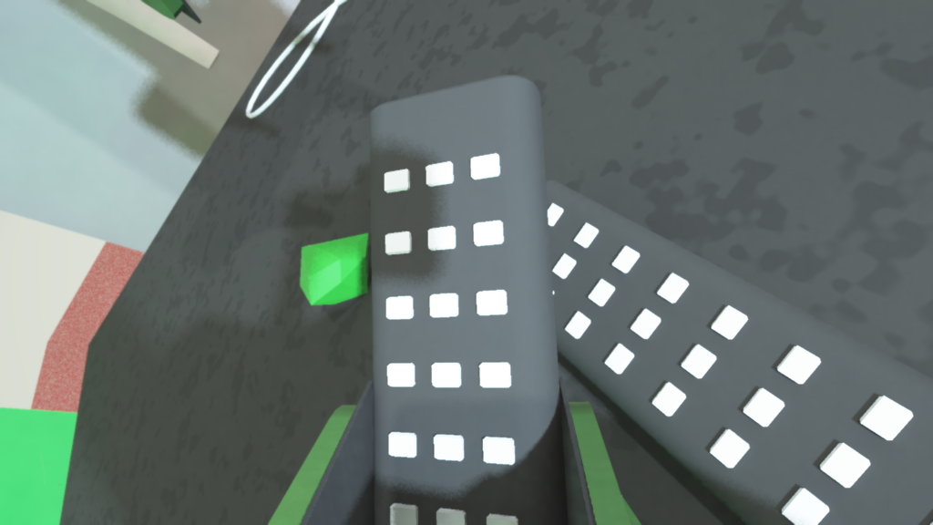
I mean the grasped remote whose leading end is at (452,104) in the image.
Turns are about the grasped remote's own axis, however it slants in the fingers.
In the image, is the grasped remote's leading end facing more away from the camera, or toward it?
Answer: Away
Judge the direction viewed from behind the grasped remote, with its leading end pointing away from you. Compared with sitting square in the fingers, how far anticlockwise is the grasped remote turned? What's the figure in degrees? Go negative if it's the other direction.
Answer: 15
